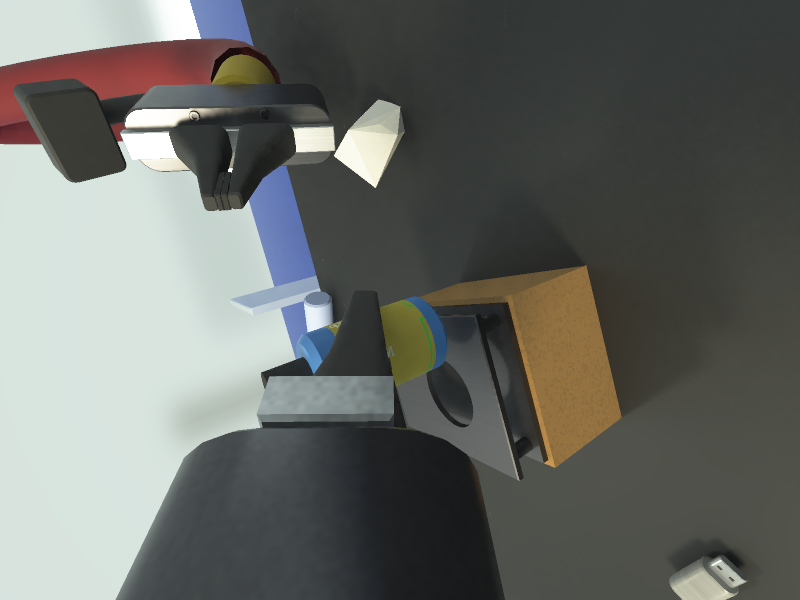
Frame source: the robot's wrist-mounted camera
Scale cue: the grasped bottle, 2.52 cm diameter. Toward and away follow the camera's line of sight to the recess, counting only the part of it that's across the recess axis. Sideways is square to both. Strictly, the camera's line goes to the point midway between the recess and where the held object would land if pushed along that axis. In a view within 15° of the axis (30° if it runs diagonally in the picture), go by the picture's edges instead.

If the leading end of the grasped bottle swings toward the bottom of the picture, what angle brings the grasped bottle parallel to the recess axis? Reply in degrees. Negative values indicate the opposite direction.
0
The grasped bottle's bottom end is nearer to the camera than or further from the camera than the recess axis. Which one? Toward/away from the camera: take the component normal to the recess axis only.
Nearer
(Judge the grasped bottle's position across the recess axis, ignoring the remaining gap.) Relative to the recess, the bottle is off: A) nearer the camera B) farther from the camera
A
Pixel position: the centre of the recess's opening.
(448, 392)
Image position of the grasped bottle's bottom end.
(428, 330)
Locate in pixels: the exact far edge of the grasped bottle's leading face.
(415, 338)
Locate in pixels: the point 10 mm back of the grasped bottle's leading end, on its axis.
(403, 339)
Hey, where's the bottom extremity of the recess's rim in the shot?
(464, 427)
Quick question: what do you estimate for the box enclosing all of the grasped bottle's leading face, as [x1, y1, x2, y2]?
[410, 300, 447, 359]
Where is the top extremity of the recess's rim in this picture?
(432, 359)
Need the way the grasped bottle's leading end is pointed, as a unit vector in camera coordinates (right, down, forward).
[0.84, -0.29, 0.46]
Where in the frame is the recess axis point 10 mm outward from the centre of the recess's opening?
(426, 403)
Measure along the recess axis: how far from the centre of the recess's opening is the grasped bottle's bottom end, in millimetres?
6 mm
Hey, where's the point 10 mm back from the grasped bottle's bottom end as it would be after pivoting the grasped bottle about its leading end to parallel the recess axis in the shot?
(403, 339)
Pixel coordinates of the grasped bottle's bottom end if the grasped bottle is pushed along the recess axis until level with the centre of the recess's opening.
(442, 324)
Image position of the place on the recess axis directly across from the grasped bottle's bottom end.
(434, 399)
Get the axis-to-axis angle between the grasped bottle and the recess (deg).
0
